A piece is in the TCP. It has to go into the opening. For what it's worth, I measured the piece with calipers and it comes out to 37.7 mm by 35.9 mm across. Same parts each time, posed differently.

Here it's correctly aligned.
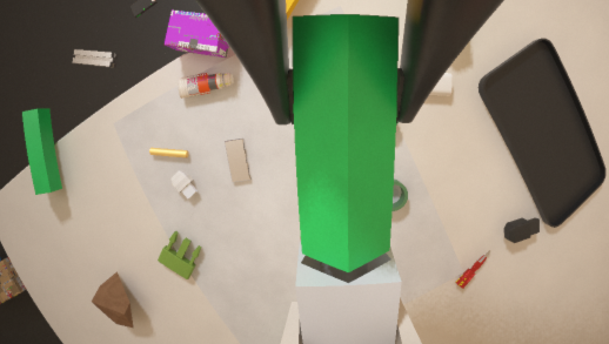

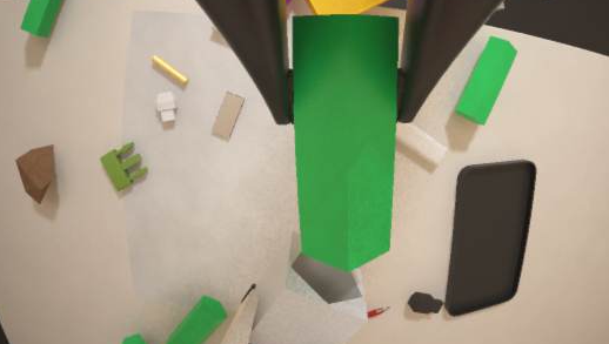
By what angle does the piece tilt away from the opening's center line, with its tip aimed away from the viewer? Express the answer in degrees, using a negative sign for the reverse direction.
13

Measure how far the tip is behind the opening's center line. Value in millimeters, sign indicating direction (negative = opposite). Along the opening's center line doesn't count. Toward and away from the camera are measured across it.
-7.4

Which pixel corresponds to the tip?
(345, 244)

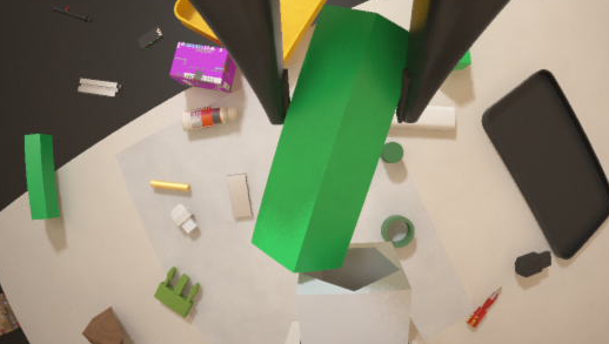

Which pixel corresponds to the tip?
(297, 249)

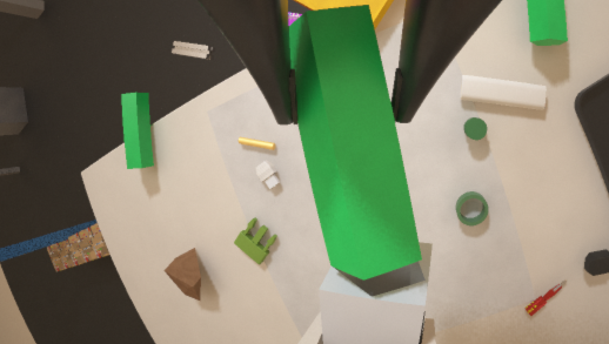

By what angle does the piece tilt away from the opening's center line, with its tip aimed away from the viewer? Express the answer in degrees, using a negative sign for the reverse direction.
-14

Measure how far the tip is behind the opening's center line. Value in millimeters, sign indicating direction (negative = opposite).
-8.2

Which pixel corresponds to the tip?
(378, 257)

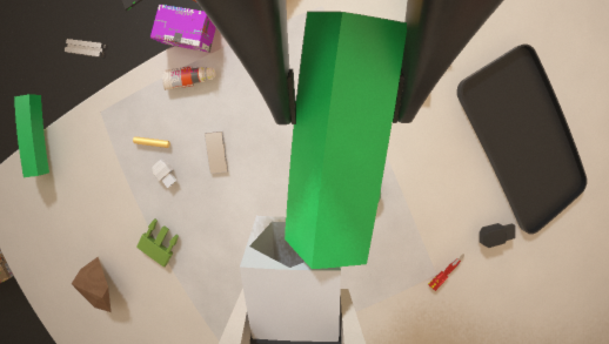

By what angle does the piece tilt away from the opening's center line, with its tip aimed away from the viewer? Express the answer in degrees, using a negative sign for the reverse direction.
0

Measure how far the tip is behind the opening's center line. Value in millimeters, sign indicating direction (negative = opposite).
-9.6

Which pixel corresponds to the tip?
(329, 245)
